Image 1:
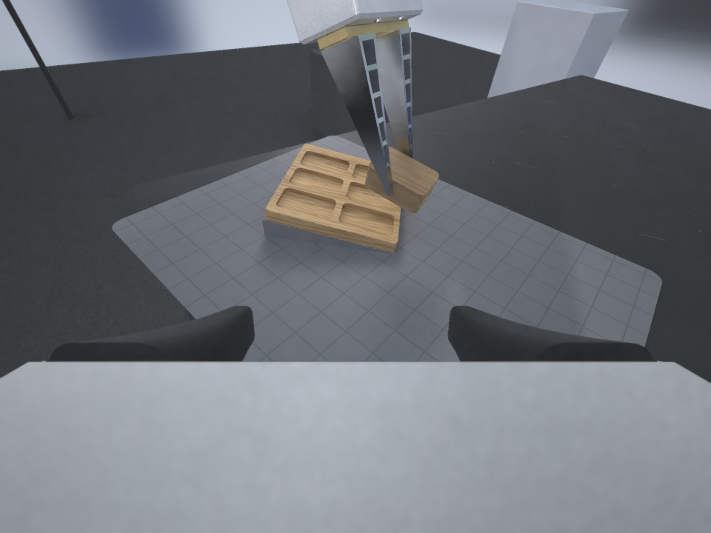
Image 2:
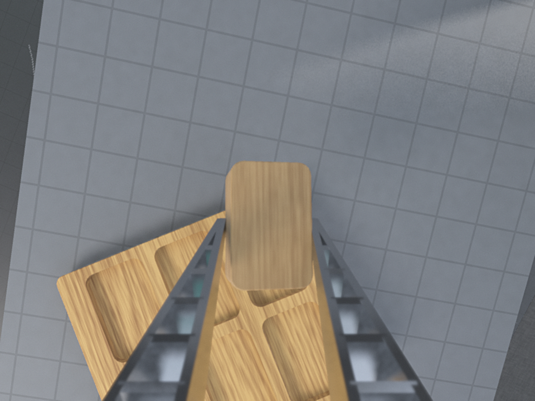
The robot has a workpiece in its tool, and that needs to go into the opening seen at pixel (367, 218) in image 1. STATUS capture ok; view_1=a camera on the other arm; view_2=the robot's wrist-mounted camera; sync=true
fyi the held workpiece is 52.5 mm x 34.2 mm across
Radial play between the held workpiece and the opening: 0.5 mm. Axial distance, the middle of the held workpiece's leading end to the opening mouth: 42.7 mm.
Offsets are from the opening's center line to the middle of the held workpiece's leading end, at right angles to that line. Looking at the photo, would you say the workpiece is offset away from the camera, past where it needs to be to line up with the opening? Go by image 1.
No
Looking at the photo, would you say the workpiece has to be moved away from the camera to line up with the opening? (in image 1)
Yes
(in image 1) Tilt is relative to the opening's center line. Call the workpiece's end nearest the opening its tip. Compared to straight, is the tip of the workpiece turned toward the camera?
No
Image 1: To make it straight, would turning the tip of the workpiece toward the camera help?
Yes
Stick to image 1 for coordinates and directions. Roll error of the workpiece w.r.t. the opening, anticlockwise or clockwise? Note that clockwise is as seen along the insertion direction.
clockwise
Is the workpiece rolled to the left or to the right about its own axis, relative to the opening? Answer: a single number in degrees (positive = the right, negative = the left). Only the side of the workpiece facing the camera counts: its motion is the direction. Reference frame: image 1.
-22
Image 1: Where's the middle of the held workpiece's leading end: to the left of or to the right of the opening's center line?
right
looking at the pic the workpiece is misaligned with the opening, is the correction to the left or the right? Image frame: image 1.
to the left
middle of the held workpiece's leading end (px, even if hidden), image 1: (397, 189)
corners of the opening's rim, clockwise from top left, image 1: (343, 201), (394, 215), (392, 236), (337, 222)
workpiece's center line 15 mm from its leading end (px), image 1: (402, 176)
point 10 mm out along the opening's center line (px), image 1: (369, 210)
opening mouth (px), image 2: (265, 255)
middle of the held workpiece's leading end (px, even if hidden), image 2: (262, 226)
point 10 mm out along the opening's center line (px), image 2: (265, 257)
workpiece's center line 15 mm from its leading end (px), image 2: (268, 225)
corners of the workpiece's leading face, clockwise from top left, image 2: (226, 170), (295, 172), (297, 281), (226, 283)
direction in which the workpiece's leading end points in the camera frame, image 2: [-0.20, 0.09, 0.97]
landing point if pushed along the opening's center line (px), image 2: (263, 222)
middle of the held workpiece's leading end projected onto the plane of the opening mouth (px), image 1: (384, 226)
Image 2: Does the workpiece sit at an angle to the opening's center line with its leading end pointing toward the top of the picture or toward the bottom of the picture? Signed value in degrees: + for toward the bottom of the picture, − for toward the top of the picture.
+4
